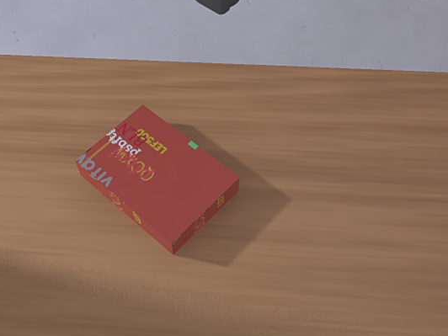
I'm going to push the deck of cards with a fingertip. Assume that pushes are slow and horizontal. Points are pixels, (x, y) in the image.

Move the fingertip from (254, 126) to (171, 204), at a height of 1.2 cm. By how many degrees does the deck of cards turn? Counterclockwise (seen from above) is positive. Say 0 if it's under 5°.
-38
